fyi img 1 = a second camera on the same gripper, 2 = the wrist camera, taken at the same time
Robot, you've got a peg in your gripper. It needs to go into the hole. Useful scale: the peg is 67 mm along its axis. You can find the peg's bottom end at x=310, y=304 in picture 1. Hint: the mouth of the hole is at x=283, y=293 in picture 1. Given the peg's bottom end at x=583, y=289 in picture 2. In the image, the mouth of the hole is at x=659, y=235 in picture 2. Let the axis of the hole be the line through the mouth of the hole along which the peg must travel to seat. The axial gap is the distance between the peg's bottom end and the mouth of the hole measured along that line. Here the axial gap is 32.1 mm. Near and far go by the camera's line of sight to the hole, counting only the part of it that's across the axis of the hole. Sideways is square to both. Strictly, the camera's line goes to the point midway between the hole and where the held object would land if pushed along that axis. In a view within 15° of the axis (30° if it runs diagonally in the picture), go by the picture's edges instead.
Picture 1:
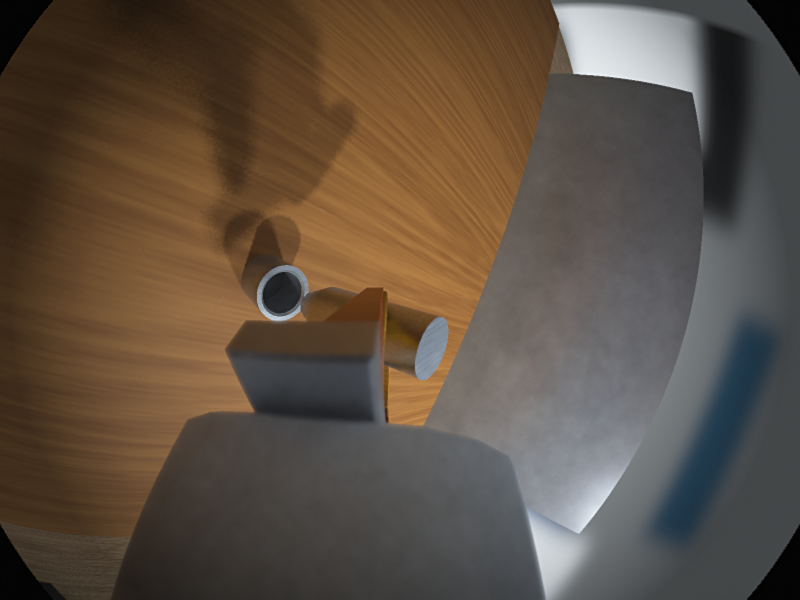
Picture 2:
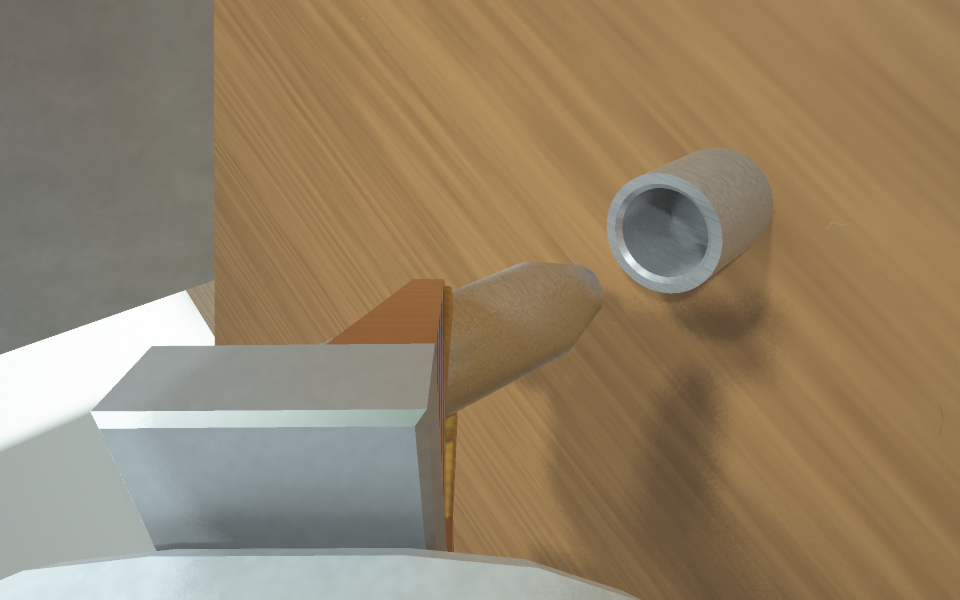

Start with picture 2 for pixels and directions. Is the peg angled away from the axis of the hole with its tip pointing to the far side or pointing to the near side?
Near side

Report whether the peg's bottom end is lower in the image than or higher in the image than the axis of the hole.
Lower

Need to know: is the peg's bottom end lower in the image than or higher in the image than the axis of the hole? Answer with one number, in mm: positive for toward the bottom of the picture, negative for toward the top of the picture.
2.0

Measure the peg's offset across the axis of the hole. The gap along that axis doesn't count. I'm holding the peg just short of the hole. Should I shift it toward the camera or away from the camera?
I should shift it toward the camera.

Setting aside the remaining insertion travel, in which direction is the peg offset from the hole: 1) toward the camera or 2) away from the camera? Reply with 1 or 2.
2
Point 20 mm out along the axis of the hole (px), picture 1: x=298, y=305
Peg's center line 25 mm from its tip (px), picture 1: x=346, y=318
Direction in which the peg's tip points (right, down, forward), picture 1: [-0.81, -0.22, 0.54]
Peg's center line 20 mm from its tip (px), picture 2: x=519, y=319
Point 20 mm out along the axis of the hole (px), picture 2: x=618, y=259
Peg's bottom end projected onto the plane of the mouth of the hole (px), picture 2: x=652, y=247
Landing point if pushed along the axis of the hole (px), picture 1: x=284, y=286

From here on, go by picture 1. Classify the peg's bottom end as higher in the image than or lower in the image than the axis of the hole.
Higher

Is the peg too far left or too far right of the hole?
right

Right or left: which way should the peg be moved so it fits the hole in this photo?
left
